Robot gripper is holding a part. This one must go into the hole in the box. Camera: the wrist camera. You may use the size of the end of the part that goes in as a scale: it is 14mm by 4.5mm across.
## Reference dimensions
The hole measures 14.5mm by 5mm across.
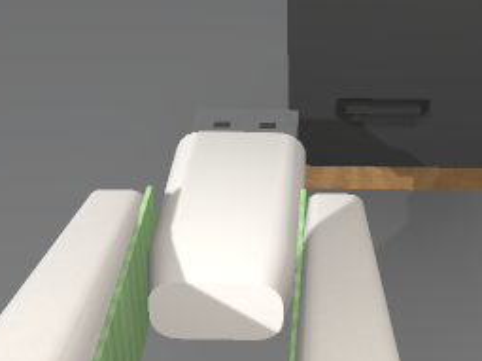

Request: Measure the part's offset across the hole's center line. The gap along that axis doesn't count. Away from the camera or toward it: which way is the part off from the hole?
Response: toward

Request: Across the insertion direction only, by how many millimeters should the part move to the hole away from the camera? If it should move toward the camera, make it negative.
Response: +3.6 mm

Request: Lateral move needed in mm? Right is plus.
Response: 19.7 mm
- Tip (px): [248, 121]
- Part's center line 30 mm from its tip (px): [223, 269]
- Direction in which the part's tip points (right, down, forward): [0.00, -0.44, 0.90]
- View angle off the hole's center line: 32.5 degrees
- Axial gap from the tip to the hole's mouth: 9.0 mm
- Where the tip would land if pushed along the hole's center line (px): [253, 88]
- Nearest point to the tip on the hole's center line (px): [386, 147]
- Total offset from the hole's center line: 20.0 mm
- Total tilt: 0.4 degrees
